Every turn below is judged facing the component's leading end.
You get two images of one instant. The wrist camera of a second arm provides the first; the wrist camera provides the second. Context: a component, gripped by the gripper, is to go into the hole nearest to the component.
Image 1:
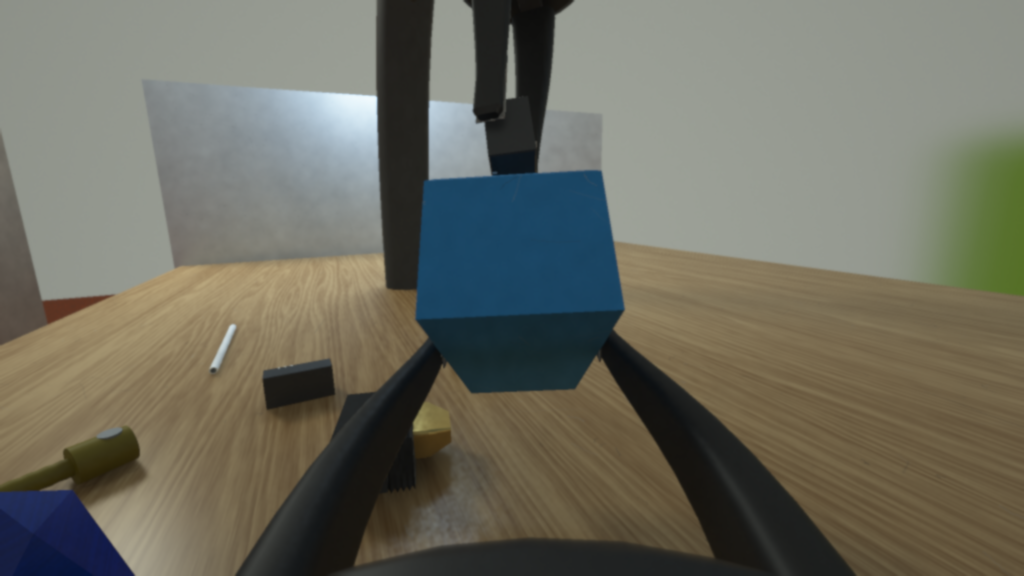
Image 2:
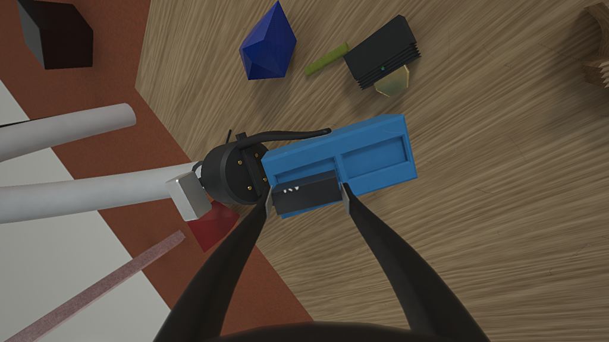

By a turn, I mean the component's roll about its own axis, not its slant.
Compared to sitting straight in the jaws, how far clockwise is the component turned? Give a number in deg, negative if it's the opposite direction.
12.8
